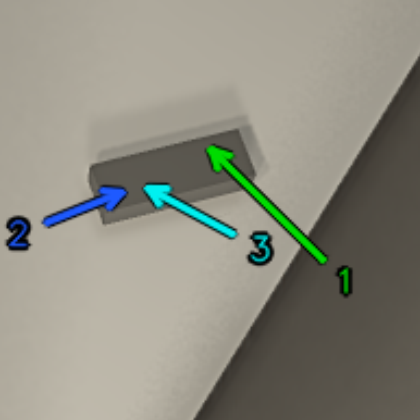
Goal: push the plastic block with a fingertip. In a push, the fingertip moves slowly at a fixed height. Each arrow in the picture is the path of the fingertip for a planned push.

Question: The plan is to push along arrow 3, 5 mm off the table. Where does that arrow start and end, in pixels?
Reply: From (232, 234) to (148, 188)

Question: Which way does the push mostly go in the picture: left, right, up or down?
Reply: left

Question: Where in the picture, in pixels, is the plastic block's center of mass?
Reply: (170, 176)

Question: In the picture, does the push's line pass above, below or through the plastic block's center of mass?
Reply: Below it

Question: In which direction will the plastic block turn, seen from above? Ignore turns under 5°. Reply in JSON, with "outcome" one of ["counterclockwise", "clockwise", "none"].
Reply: {"outcome": "clockwise"}
